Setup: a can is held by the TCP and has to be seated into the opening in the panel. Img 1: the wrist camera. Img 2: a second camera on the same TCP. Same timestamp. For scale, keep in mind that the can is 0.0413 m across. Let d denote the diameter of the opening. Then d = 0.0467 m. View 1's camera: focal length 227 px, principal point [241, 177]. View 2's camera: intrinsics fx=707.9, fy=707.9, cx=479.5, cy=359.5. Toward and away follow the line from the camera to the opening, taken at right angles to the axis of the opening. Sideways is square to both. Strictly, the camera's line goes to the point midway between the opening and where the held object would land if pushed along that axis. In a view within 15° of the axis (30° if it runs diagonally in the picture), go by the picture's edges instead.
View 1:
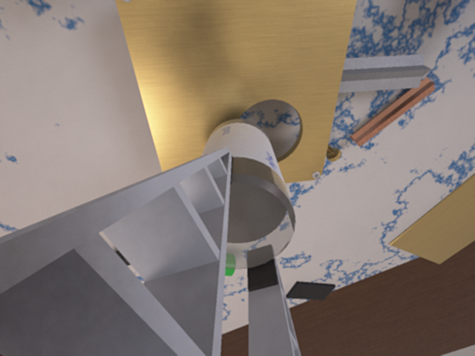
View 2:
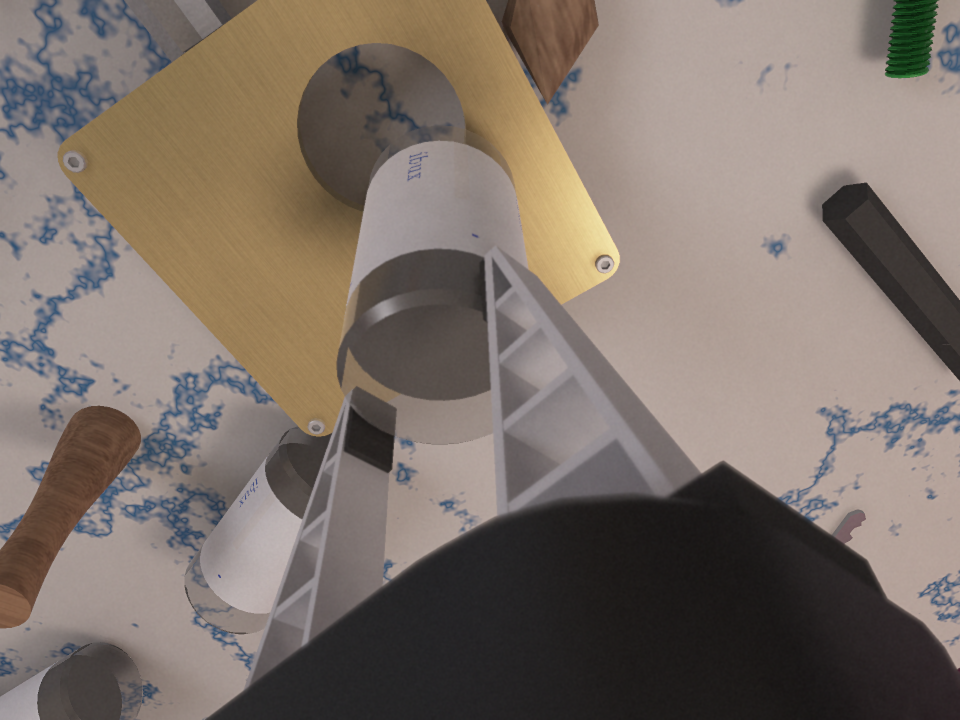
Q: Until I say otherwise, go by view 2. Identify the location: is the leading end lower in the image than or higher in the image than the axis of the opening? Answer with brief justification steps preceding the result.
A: Leading end at [442, 193], opening at [382, 134]
Gap along the axis ≈ 6.2 mm
Pushed straight in, it lands at [441, 187]
Its miss has a component of 54.3 px toward the bottom of the picture
Scale that way ≈ 3.53 px/mm
Offset = 54.3 / 3.53 = 15.4 mm
Answer: Lower

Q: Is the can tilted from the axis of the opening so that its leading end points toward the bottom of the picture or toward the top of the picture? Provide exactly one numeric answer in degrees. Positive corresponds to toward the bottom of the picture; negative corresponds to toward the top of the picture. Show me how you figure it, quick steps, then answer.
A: Leading end at [442, 193]
50 mm back along its center line: [441, 295]
If it were straight, that would be at [449, 260]
The difference has a component of 36.0 px toward the bottom of the picture
At about 4.08 px/mm, that's 36.0 / 4.08 = 8.8 mm
Its tail end leans asin(8.8 / 50) = 10° that way, so its leading end points toward the top of the picture
Answer: -10

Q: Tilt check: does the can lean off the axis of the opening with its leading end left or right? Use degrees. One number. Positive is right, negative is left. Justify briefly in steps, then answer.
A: Leading end at [442, 193]
50 mm back along its center line: [441, 295]
If it were straight, that would be at [449, 260]
The difference has a component of 9.1 px left
At about 4.42 px/mm, that's 9.1 / 4.42 = 2.1 mm
Its tail end leans asin(2.1 / 50) = 2° that way, so its leading end points right
Answer: 2
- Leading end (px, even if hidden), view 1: [238, 150]
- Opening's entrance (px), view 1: [269, 135]
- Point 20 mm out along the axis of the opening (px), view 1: [276, 148]
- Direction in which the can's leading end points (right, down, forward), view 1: [0.00, -0.45, 0.89]
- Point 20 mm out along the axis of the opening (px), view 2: [379, 151]
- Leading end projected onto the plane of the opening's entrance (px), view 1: [237, 145]

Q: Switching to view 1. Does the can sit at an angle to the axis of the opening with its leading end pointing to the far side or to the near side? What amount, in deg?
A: Far side, 9 degrees

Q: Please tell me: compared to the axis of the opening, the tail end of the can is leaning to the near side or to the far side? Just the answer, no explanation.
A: Near side
